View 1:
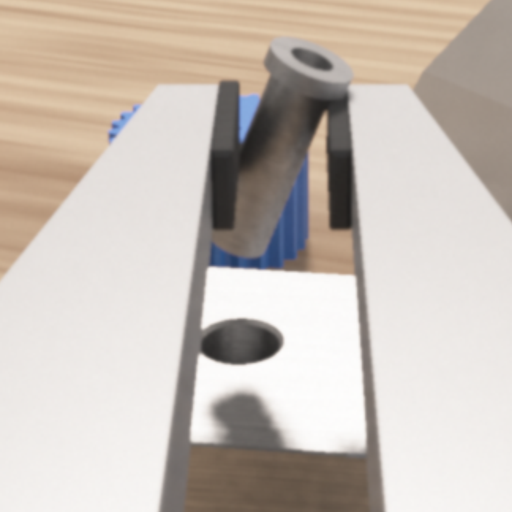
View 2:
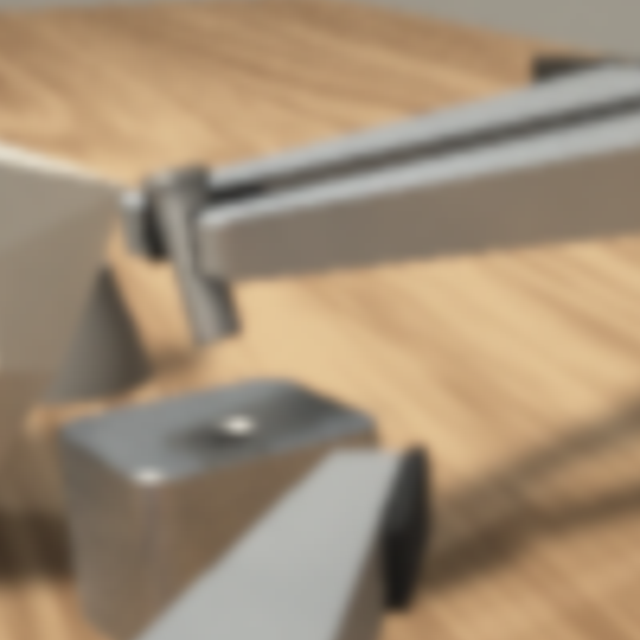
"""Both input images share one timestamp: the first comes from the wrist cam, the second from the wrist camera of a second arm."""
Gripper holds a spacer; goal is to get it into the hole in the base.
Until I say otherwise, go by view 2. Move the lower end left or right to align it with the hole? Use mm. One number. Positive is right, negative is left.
-1

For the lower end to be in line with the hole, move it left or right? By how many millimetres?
1 mm left

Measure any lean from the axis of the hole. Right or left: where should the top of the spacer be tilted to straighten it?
right

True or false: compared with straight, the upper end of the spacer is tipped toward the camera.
False

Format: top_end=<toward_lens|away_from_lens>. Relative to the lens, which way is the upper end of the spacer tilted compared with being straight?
top_end=away_from_lens
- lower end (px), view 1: (235,238)
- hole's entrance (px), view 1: (240,341)
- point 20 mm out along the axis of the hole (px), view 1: (237,171)
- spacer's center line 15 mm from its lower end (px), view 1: (287,116)
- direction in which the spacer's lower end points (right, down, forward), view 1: [-0.36, 0.87, 0.34]
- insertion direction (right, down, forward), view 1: [0.00, 0.94, 0.34]
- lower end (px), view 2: (219,340)
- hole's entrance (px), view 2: (224,434)
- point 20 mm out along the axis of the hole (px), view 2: (209,282)
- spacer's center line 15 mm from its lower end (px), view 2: (187,225)
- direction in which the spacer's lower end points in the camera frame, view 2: [0.26, 0.96, 0.01]
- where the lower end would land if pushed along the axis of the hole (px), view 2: (228,433)
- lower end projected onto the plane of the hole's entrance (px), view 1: (237,343)
